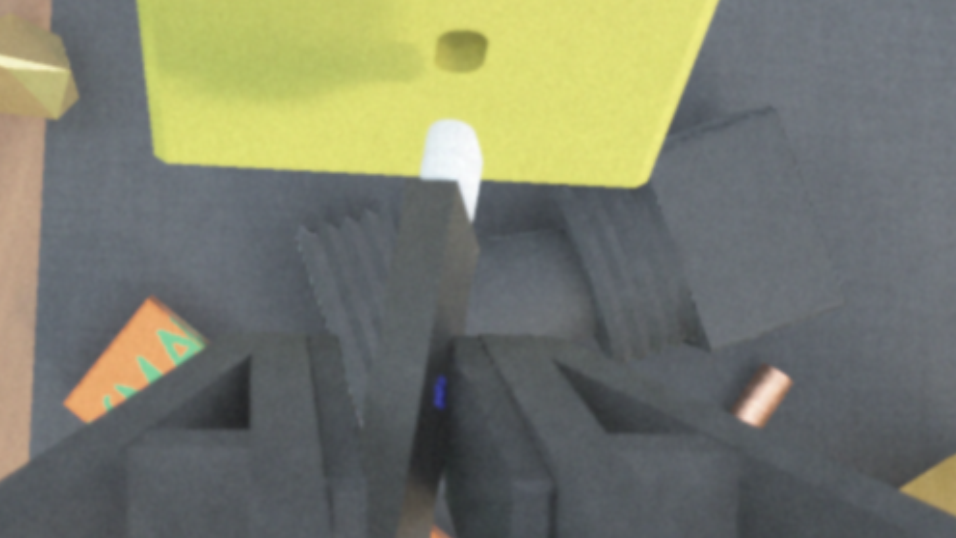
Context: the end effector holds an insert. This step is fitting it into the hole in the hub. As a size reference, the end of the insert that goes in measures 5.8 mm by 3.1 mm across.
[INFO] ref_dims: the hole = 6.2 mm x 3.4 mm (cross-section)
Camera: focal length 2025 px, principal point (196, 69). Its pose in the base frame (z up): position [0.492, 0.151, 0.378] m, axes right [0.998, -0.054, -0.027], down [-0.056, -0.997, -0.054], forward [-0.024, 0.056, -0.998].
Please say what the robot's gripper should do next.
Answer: Tilt the insert's rear end 8° to the right and 8° further from the camera, pivoting on its tip. Turn it 15° clockwise, as seen from its rear end. Move the insert 2 mm nearer to the camera. Then slide it straight in.
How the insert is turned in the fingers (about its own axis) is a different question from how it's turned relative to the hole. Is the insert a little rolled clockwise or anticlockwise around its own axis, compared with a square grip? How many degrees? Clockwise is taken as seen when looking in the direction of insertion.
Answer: anticlockwise, 15°
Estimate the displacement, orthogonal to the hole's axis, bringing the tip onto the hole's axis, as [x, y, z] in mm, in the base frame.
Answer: [0.2, 0.6, 1.4]
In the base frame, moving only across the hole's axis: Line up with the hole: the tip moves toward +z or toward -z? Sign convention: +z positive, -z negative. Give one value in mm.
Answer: +1
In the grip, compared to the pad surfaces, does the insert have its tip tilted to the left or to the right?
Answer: right
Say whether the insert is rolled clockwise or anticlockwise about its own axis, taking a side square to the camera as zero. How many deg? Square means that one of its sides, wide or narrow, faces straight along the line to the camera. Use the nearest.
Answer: anticlockwise, 15°
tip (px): (455, 144)
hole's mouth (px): (460, 52)
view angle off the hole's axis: 61°
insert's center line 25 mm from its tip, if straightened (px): (450, 517)
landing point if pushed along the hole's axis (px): (456, 62)
